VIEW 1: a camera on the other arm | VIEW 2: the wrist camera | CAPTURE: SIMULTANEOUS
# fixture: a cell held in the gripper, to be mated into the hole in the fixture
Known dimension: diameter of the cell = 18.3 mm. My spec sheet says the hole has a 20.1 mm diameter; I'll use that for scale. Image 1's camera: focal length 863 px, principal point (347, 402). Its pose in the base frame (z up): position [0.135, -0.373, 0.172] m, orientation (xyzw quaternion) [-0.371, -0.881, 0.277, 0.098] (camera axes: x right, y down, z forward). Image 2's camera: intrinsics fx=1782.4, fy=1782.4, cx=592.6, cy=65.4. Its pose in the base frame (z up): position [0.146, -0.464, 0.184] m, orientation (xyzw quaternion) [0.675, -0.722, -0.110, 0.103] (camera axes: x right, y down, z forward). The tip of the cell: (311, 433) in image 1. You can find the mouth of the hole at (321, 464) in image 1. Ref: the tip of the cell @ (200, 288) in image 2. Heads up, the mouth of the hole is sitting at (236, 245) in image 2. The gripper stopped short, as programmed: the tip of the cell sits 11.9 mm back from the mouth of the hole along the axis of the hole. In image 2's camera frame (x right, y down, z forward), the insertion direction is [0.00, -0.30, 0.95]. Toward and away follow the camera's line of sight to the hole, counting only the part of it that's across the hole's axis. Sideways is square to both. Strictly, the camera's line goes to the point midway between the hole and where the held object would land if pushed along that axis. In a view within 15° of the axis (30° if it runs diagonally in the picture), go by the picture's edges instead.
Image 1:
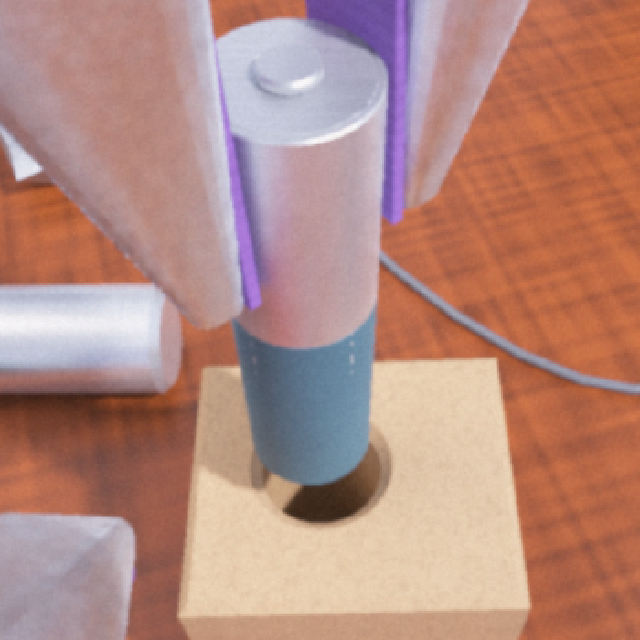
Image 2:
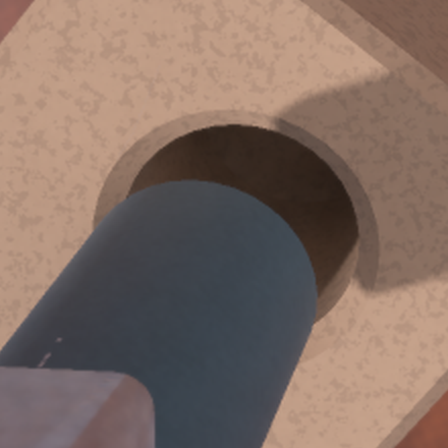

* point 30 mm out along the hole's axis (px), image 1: (308, 356)
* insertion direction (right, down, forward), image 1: [0.03, 0.56, 0.83]
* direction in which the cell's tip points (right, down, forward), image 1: [0.00, 0.54, 0.84]
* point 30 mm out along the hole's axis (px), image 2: (151, 419)
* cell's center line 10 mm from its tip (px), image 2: (165, 347)
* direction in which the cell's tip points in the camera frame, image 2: [0.04, -0.31, 0.95]
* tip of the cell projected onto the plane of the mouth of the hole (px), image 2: (230, 229)
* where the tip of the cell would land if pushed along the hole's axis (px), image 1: (315, 471)
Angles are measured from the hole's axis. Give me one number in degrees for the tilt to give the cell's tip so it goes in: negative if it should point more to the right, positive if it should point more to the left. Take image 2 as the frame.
+2°
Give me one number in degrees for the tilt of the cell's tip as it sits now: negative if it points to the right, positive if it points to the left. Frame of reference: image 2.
-2°
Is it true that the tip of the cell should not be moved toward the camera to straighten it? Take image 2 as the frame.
Yes
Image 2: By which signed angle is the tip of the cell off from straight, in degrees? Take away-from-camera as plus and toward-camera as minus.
-2°
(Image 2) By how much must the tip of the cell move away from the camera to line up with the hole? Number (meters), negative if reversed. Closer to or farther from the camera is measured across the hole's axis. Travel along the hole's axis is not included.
0.0011
